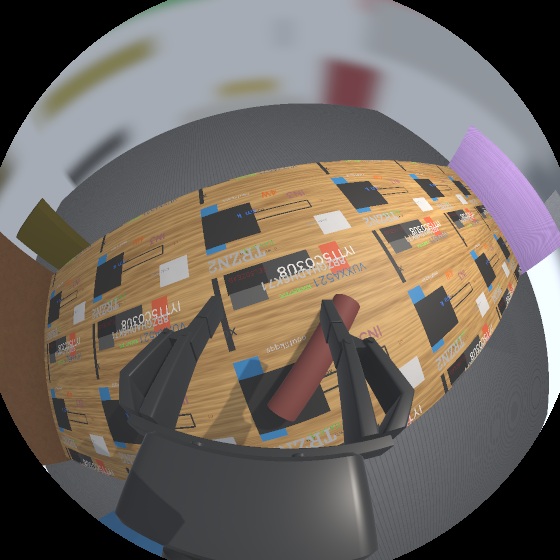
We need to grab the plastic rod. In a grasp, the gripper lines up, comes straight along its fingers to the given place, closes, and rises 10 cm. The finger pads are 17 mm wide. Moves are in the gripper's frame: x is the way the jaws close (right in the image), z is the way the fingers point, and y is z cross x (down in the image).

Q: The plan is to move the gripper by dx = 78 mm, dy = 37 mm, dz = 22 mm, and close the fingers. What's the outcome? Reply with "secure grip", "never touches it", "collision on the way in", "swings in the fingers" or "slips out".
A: slips out

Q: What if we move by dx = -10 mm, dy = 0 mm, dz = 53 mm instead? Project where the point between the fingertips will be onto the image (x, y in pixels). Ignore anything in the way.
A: (264, 284)

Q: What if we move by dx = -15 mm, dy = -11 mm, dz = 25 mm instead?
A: (256, 284)

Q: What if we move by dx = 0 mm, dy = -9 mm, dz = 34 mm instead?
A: (273, 284)

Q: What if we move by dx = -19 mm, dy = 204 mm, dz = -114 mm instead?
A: (252, 487)

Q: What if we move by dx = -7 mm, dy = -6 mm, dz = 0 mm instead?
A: (262, 302)

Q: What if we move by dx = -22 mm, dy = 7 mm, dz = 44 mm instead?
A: (252, 293)

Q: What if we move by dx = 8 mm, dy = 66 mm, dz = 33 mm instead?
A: (279, 342)

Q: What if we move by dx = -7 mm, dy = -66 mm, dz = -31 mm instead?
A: (254, 235)
